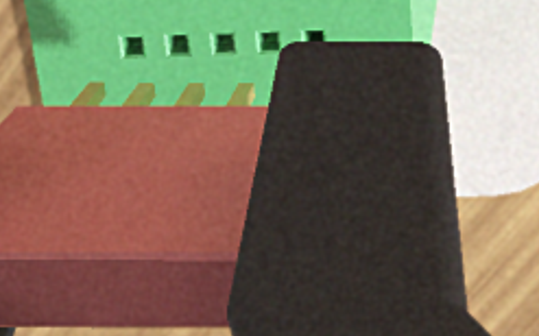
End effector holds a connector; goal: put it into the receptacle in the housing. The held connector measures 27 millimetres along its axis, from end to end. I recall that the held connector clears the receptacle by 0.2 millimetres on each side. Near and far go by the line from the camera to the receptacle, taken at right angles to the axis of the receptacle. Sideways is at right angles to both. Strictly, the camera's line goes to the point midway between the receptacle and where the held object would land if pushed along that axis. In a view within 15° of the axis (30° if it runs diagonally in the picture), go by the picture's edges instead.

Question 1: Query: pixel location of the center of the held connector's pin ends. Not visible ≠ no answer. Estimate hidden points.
(197, 89)

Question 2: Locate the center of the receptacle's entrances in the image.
(223, 43)

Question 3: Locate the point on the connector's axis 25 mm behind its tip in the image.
(78, 276)

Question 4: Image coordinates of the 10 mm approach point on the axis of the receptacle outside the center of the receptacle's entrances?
(193, 92)

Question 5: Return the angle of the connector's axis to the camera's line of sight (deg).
27°

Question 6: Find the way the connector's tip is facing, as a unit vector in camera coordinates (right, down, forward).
[0.00, -0.39, 0.92]

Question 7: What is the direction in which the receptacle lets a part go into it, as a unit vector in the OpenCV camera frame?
[-0.02, -0.37, 0.93]

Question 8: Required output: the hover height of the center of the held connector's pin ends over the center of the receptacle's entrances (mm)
9.2 mm

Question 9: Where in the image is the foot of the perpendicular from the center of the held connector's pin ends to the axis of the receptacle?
(196, 88)

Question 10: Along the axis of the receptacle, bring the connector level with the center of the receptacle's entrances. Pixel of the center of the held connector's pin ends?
(223, 44)

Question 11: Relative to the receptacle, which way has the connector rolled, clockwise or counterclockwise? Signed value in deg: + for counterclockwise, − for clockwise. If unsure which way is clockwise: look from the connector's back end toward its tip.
-2

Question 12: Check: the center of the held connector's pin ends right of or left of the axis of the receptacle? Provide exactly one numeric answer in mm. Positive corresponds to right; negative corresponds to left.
0.1

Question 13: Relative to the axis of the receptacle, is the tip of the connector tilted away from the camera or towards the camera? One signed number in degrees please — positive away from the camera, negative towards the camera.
-1
